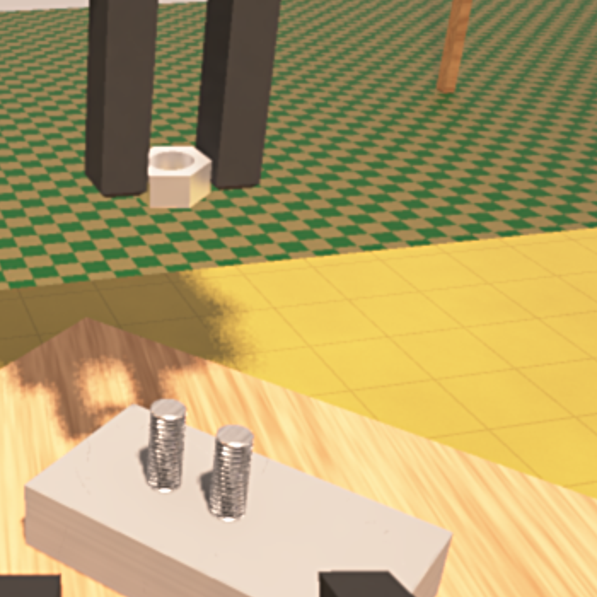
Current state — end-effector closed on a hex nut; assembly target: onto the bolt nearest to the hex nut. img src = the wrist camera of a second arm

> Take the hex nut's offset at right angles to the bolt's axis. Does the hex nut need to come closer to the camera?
Yes.
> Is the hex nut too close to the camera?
No.
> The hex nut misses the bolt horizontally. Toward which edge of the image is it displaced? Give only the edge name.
left
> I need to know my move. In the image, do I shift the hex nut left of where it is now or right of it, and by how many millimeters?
Right of it, 2.1 mm
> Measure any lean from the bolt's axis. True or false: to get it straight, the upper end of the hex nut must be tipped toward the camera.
False
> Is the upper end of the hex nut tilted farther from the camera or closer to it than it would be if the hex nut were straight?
closer
